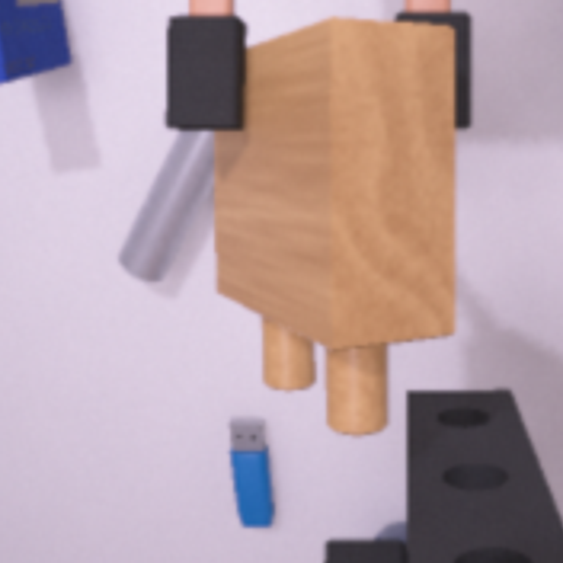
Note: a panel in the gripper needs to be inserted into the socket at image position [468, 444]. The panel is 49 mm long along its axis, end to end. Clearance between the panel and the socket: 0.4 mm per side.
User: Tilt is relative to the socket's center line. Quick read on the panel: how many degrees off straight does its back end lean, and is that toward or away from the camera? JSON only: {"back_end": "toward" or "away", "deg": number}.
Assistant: {"back_end": "away", "deg": 3}
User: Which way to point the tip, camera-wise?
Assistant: Away from the camera.
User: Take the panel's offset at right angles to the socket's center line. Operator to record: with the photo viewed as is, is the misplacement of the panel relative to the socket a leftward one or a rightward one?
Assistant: Leftward
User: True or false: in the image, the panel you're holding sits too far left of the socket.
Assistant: True
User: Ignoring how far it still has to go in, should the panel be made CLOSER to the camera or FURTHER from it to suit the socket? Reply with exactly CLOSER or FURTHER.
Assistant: FURTHER
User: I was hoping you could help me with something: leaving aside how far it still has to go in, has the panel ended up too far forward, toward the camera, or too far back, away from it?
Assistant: forward
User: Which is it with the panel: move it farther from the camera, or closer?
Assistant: Move it farther from the camera, 4 mm.
